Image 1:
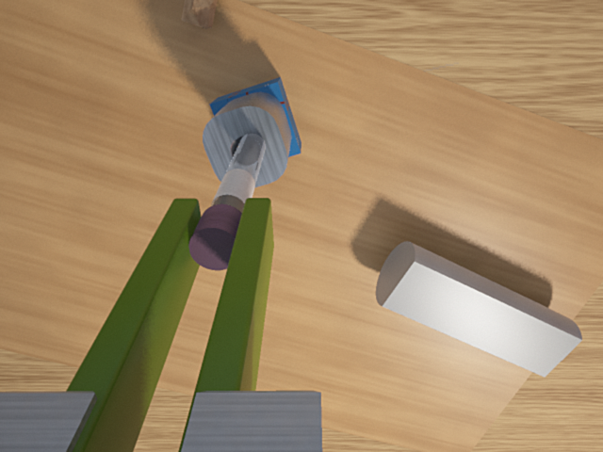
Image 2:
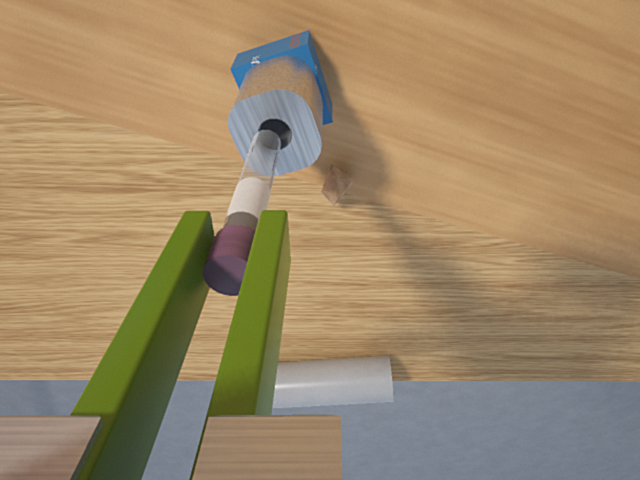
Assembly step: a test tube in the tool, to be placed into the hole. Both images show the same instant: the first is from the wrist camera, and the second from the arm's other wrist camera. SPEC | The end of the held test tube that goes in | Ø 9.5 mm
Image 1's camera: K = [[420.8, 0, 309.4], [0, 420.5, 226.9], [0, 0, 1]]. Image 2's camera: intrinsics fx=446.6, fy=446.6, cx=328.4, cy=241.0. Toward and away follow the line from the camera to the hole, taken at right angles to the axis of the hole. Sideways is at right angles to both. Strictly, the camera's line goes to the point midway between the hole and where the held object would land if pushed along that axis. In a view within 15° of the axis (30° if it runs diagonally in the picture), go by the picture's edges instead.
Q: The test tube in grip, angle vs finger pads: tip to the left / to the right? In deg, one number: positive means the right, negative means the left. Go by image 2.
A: -0.1
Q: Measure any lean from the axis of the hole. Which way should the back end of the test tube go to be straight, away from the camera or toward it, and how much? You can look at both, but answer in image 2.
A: Away from the camera, 3.9 degrees.
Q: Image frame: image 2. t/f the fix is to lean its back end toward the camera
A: false
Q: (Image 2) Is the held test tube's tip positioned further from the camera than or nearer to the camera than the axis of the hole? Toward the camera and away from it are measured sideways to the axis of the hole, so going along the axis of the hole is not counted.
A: Further
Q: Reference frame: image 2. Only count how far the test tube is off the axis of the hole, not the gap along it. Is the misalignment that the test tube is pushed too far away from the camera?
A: Yes
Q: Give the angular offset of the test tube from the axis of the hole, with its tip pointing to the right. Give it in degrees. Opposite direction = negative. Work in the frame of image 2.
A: 1.1
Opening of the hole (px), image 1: [245, 151]
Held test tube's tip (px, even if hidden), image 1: [253, 145]
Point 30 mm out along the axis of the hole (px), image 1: [232, 178]
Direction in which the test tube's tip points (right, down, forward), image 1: [0.00, -0.50, 0.87]
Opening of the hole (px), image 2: [274, 134]
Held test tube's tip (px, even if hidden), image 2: [267, 141]
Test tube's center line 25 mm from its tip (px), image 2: [257, 176]
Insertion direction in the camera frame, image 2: [0.00, -0.64, 0.77]
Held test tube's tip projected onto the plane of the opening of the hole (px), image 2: [267, 141]
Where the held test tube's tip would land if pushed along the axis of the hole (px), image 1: [253, 144]
